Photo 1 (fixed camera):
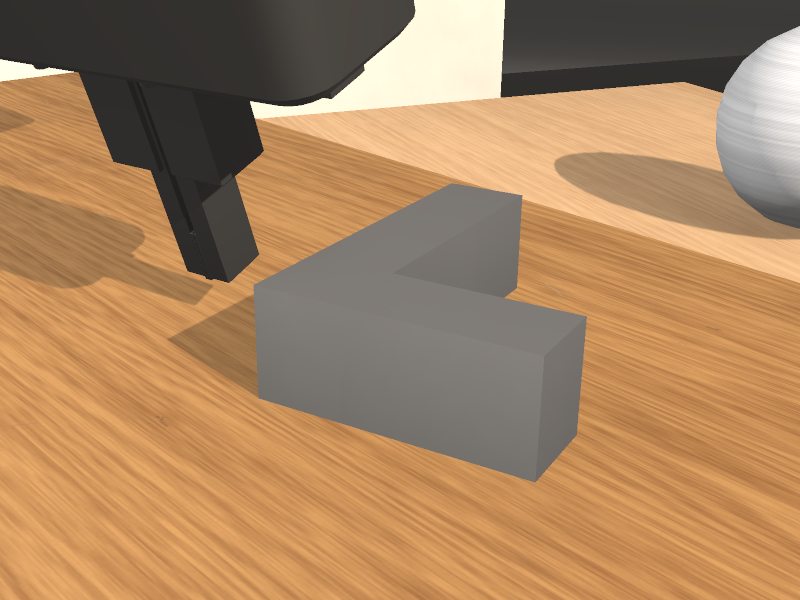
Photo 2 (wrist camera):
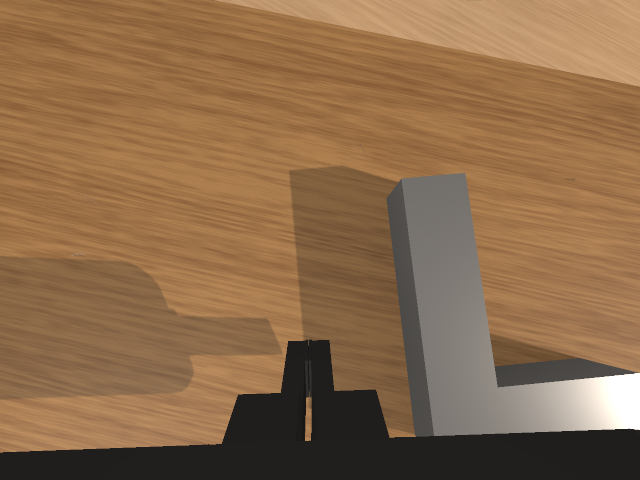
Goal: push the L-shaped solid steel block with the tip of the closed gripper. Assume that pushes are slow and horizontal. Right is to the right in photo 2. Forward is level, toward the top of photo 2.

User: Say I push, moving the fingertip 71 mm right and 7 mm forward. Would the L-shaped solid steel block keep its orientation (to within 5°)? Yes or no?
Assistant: Yes

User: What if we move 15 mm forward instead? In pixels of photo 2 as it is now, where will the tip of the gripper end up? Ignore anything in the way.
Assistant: (309, 313)

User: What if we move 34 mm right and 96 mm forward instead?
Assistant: (395, 104)
